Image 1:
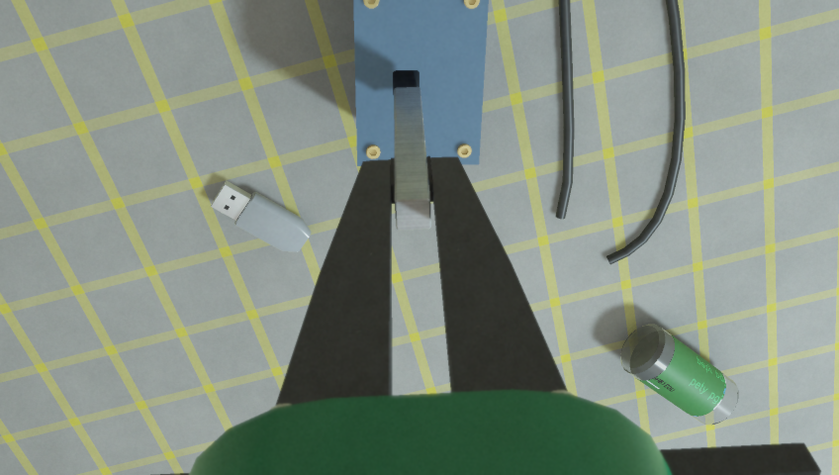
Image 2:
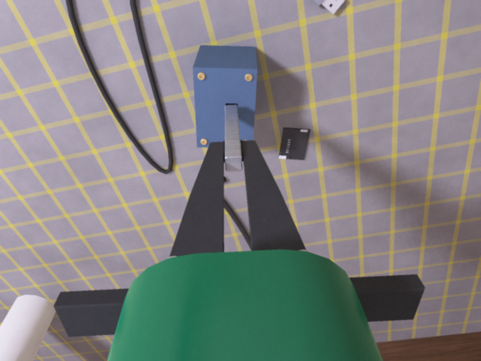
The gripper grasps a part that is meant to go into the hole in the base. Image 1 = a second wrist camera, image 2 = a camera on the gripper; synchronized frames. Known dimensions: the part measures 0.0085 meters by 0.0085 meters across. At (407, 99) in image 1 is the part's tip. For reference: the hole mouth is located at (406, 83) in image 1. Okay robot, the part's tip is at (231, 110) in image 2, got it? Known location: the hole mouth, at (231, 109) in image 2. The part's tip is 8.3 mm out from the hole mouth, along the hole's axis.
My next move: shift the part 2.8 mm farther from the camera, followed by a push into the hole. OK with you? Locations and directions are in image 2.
No. Tilt the part's tail end 2° left and 4° farther from the camera, pivoting on its tip. Turn it 3° clockwise, as seen from its tail end. Then make that move, and guide it straight in.
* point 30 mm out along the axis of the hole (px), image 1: (412, 112)
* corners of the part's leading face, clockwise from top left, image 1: (393, 87), (420, 86), (421, 111), (395, 112)
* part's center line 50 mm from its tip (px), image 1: (411, 171)
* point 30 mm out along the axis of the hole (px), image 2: (230, 129)
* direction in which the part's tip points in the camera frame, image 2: [-0.03, -0.53, 0.85]
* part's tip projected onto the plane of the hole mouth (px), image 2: (231, 105)
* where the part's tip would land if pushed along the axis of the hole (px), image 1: (406, 91)
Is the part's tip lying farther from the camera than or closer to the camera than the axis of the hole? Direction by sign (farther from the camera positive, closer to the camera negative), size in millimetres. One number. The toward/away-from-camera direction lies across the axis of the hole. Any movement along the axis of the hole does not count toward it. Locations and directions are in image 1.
2.7
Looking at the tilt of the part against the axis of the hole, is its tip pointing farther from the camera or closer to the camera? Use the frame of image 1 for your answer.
closer
